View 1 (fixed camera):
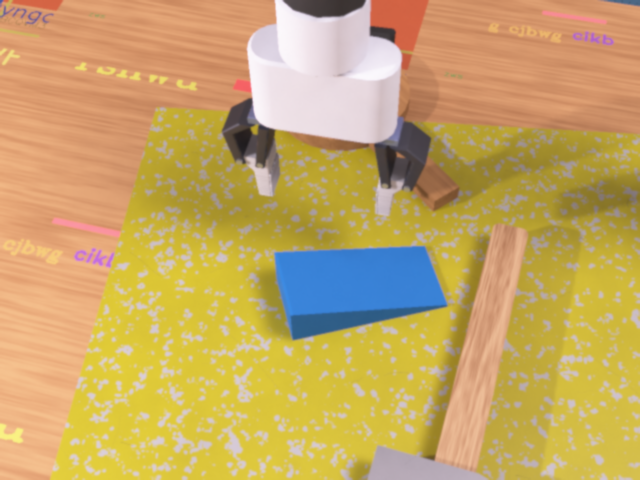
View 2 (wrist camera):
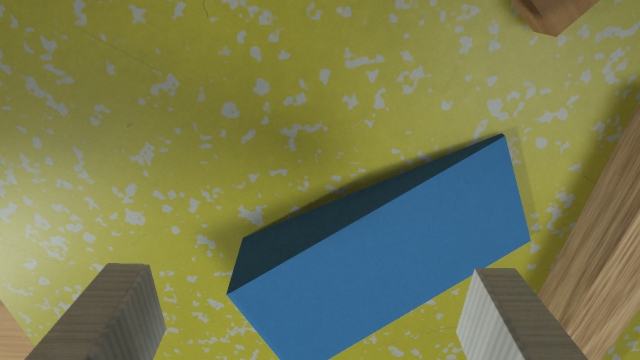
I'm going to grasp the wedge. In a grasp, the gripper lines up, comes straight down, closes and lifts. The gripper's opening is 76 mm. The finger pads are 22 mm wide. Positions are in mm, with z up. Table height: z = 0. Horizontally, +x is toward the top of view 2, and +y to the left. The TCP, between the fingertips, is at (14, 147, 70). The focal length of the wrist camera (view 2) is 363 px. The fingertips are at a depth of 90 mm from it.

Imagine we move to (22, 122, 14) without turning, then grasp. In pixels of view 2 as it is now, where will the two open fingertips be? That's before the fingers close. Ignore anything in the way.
(276, 167) and (478, 170)

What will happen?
It slips out of the fingers as they lift.
